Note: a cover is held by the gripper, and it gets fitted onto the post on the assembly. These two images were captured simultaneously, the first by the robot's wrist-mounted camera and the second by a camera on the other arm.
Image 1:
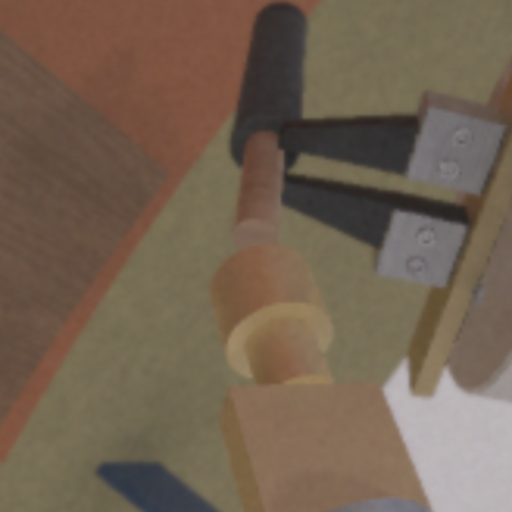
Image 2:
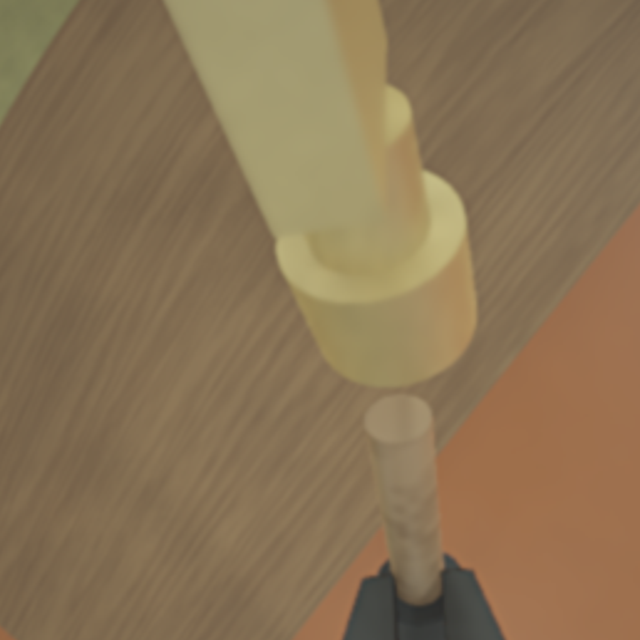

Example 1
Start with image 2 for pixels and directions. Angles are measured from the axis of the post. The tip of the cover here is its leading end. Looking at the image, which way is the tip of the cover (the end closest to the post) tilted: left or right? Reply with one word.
right

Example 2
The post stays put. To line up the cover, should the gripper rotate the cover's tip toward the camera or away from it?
Rotate the tip 16° toward the camera.

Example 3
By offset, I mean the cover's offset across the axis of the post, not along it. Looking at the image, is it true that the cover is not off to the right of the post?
No

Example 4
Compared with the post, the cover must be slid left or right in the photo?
Left

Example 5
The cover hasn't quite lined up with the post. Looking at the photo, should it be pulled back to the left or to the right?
It should be pulled back to the left.

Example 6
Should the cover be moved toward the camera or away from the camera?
away from the camera

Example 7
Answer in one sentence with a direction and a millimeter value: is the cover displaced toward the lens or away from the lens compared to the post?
It is displaced 1.4 mm toward the lens.

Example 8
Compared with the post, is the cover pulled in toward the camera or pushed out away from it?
Pulled in
